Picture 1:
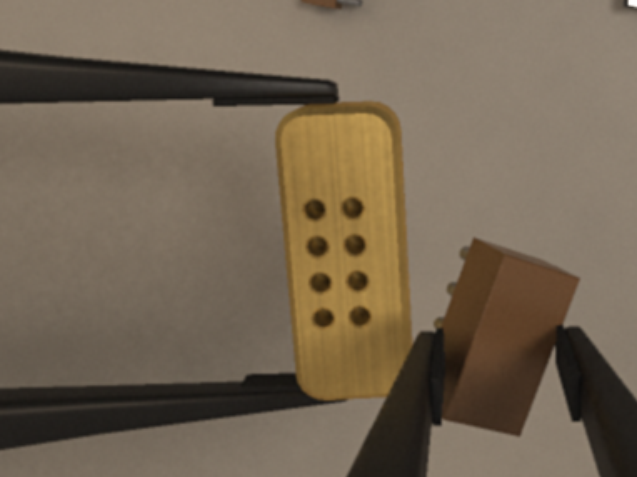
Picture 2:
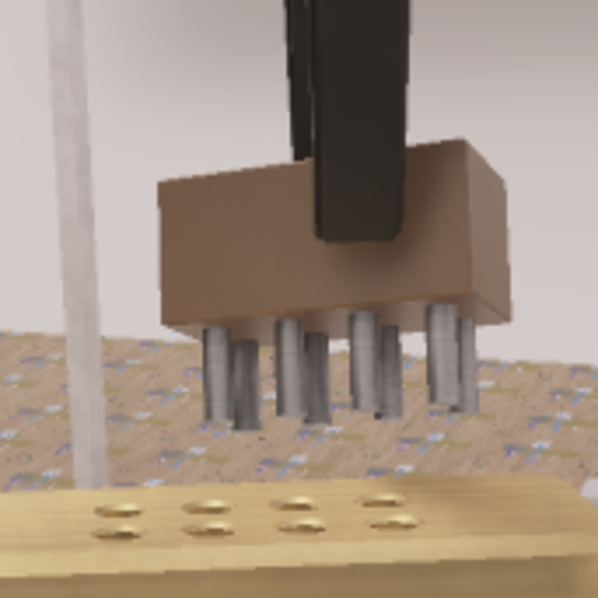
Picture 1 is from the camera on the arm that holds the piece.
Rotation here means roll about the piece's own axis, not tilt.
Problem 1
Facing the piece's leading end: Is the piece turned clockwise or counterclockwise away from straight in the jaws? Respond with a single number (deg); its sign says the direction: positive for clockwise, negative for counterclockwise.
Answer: -24
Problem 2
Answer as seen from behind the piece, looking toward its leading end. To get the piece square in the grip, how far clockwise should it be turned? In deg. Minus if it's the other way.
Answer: -24
